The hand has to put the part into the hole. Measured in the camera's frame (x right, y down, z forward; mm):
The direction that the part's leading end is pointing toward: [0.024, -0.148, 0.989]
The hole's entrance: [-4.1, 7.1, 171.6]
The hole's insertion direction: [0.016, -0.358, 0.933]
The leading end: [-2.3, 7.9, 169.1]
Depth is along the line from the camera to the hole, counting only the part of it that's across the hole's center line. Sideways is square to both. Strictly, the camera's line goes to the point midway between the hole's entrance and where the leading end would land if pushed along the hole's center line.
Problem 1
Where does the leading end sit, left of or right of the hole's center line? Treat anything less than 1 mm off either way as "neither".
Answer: right
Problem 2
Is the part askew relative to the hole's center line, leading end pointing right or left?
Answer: right
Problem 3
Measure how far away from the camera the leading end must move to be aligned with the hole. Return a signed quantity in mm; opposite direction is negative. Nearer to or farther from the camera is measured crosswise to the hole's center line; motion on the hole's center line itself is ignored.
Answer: 0.4
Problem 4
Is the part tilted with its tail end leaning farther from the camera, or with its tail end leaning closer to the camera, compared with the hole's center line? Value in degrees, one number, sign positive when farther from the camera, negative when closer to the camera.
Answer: -12
